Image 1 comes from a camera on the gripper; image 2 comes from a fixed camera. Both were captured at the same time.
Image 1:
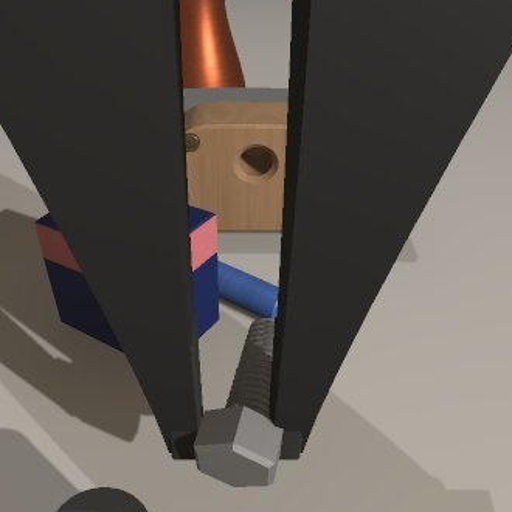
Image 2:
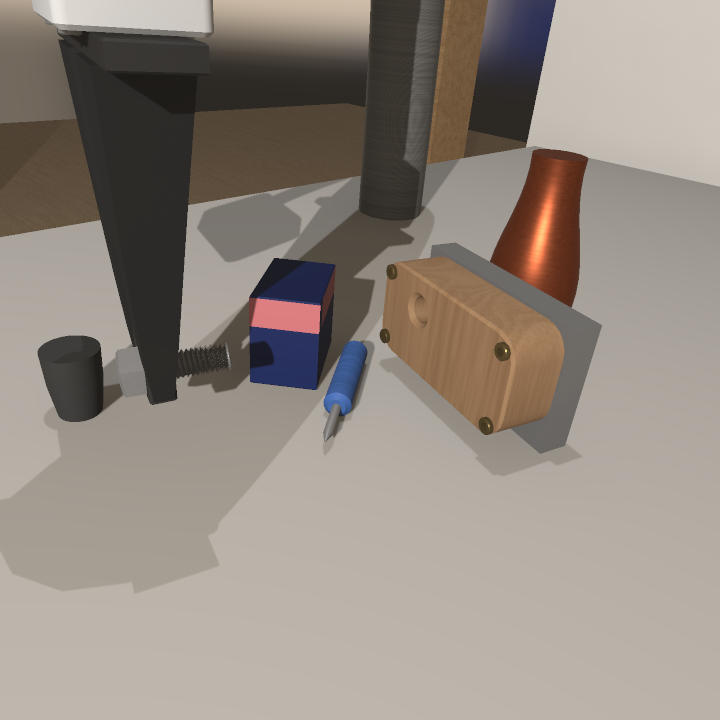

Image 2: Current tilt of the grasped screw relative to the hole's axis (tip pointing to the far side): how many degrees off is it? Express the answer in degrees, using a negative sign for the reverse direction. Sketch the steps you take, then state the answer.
If it were straight, the grasped screw would be seen about 76° from end-on
It's seen about 91° from end-on
Its back end leans 91 - 76 = 15° to the far side, so its tip points to the near side
Answer: -15
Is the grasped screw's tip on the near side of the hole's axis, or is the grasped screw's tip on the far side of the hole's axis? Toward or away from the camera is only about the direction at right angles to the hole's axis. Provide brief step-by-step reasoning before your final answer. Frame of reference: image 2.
Image 2: tip at [229, 355], hole at [418, 310]
Image 1: tip at [270, 331], hole at [255, 164]
Let g be the gap along the axis, d the offset away from image 2's camera, and s the offset downward in image 2
s ≈ 4.4 mm
In image 2 it looks 64.6 mm out along the axis: 0.85 g + 0.53 d - 0.01 s = 64.6
In image 1 it looks 1.1 mm across the axis (right is positive): -0.9 d + 0.44 s = 1.1
Solving: g = 75.5 mm, d = 0.9 mm
Answer: far side
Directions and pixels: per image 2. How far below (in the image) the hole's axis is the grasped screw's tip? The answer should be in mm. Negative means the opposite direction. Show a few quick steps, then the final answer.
Tip at [229, 355], hole at [418, 310]
Gap along the axis ≈ 75.9 mm
Pushed straight in, it lands at [418, 321]
Its miss has a component of 11.2 px toward the bottom of the picture
Scale that way ≈ 2.56 px/mm
Offset = 11.2 / 2.56 = 4.4 mm
Answer: 4.4
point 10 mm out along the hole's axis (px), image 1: [256, 178]
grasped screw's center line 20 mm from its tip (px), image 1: [250, 405]
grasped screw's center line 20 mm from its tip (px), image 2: [169, 365]
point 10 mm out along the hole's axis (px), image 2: [396, 314]
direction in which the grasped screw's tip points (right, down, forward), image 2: [0.97, -0.17, 0.18]
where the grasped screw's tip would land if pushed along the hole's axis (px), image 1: [260, 175]
